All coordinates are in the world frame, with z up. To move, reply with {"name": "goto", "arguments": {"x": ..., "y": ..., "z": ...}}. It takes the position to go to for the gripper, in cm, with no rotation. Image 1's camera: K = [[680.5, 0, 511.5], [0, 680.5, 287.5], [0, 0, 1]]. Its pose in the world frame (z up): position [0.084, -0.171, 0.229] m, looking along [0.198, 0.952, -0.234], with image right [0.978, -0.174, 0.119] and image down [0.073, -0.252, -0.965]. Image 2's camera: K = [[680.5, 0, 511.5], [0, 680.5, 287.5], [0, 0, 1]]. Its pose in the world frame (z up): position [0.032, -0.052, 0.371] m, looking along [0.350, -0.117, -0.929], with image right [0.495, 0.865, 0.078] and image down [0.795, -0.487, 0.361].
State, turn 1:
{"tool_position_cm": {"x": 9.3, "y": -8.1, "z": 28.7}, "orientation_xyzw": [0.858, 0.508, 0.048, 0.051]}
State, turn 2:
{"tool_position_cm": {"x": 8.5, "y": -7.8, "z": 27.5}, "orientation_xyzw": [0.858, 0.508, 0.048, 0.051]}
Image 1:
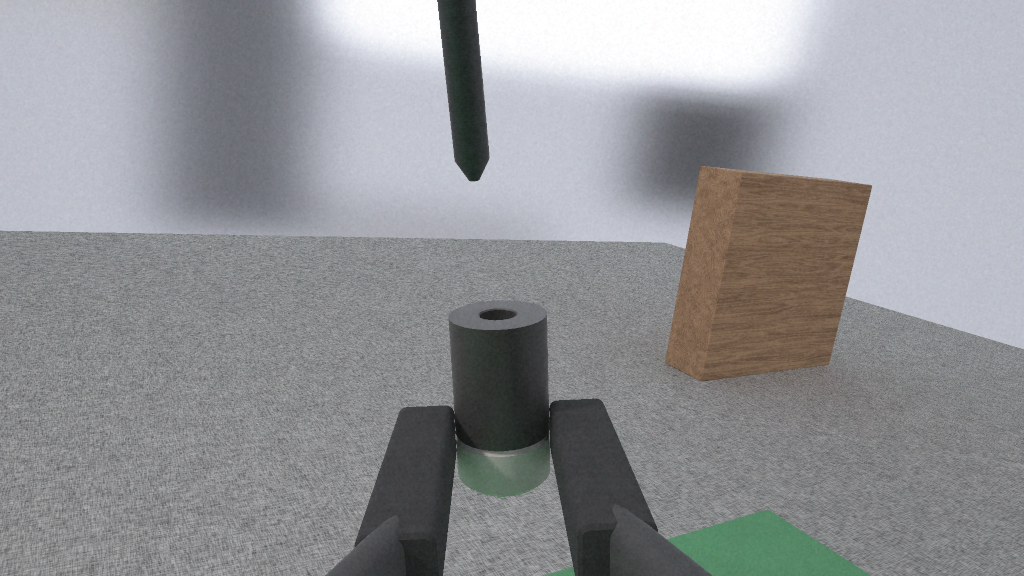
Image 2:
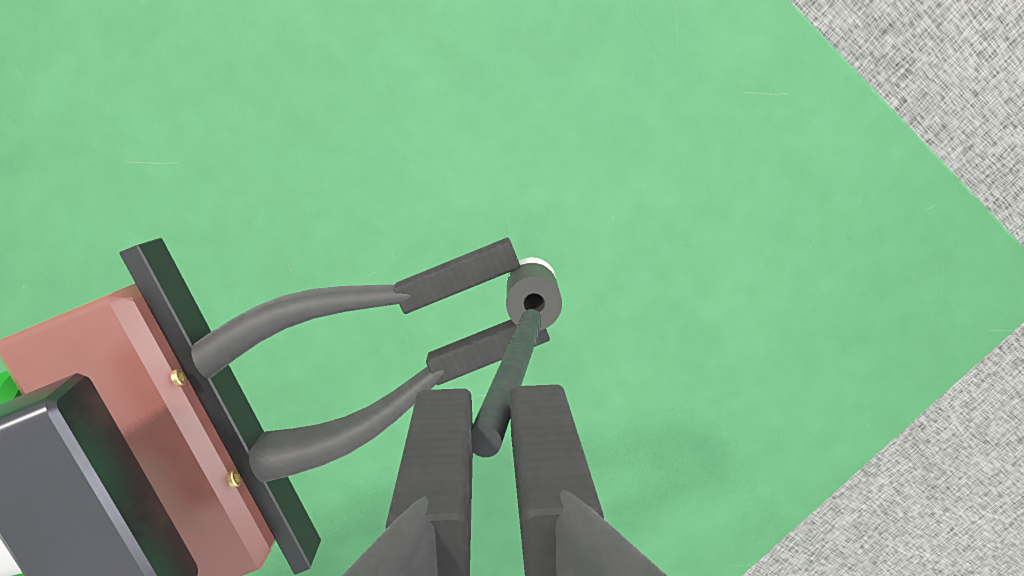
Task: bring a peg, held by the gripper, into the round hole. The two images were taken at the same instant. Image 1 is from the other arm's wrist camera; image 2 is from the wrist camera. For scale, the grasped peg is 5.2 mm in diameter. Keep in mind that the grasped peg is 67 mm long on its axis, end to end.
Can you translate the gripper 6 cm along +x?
{"name": "goto", "arguments": {"x": 14.5, "y": -7.8, "z": 27.5}}

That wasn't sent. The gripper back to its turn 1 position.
{"name": "goto", "arguments": {"x": 9.3, "y": -8.1, "z": 28.7}}

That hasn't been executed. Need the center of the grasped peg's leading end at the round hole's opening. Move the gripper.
{"name": "goto", "arguments": {"x": 9.1, "y": -7.8, "z": 25.5}}
